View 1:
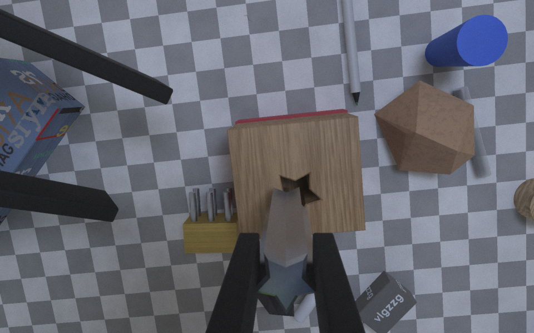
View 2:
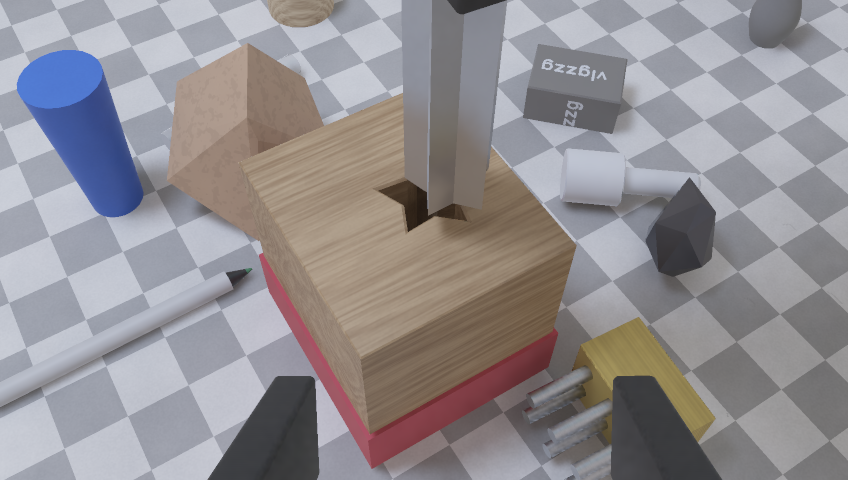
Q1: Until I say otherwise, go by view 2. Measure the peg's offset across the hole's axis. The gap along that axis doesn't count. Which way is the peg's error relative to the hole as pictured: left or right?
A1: Right

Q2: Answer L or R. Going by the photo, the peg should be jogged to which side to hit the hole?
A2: L

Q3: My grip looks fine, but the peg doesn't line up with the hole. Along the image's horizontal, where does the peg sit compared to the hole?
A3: To the right of it.

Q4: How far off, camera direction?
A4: 3.3 mm too close to the camera.

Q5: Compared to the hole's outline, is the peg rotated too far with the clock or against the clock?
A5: with

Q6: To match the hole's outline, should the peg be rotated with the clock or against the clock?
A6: against
